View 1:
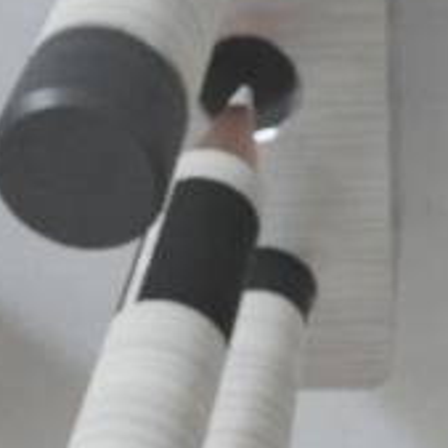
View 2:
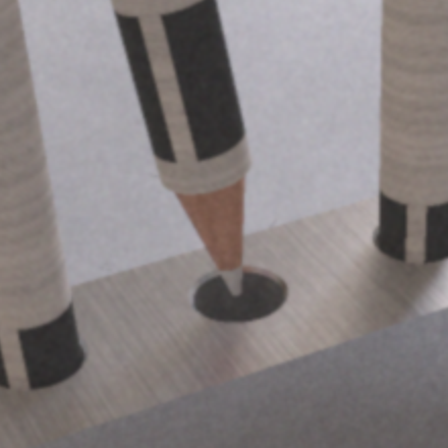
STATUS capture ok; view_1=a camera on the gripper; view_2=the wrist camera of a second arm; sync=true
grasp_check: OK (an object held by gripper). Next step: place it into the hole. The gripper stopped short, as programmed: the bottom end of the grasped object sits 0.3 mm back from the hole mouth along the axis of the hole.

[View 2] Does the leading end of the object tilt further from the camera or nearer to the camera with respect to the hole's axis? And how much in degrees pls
nearer, 1°
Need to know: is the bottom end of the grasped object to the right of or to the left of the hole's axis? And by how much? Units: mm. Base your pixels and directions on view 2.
left, 0.3 mm
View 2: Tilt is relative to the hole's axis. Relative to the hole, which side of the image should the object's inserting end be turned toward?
Left
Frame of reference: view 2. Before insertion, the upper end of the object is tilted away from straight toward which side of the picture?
Left
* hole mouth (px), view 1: [245, 88]
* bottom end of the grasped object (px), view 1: [245, 91]
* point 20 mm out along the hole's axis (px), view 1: [229, 157]
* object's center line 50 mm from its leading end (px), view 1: [174, 324]
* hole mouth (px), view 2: [238, 293]
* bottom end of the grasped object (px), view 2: [236, 292]
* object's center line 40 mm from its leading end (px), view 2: [184, 80]
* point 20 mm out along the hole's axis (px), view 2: [231, 193]
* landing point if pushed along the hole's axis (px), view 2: [236, 294]
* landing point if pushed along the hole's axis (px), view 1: [245, 90]
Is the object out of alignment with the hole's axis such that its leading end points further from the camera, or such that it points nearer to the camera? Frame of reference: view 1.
nearer
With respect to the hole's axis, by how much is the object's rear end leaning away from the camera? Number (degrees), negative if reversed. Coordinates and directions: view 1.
8
